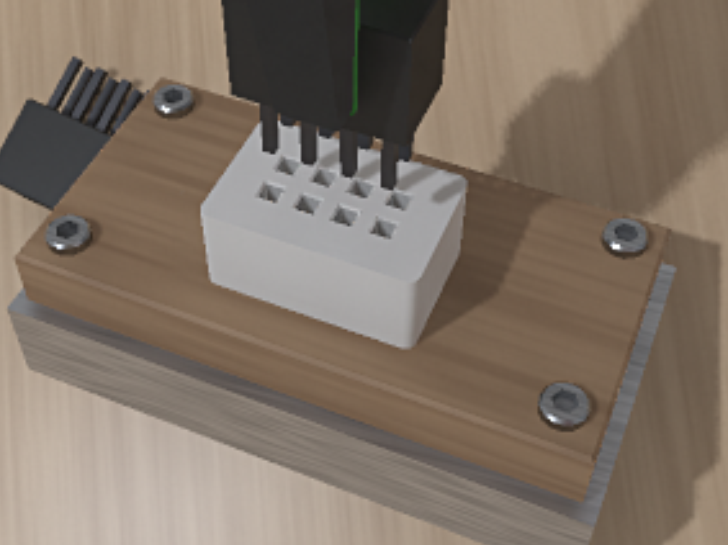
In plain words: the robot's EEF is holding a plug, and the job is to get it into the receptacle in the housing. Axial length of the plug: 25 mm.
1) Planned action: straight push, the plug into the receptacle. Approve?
Yes. It's lined up and straight, so slide it straight in.

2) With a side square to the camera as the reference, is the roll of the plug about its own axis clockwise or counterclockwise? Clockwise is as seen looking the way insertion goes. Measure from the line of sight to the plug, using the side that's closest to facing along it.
Clockwise

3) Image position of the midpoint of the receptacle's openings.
(335, 195)

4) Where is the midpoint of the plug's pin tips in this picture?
(337, 152)

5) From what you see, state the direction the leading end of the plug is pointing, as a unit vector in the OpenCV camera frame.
[0.00, 0.66, 0.75]

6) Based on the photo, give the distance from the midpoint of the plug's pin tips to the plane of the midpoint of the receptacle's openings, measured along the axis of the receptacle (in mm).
7 mm

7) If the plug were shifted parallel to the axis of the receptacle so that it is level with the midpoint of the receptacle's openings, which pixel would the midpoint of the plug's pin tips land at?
(338, 195)
